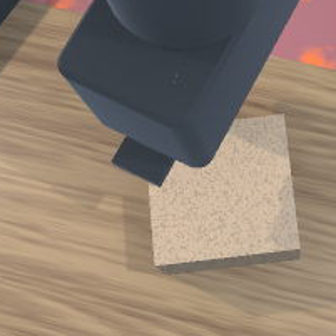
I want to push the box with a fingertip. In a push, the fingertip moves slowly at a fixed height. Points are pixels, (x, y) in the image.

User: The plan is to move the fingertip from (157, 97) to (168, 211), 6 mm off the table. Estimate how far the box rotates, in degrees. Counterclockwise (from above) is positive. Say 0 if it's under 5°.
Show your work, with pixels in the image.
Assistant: In the image, it goes mostly down.
The center of mass is at (224, 196). Projected to the push's height, it's at (226, 201).
The push's line passes left of the center of mass.
Pushing down, left of the center of mass, turns it counterclockwise.
Answer: 54
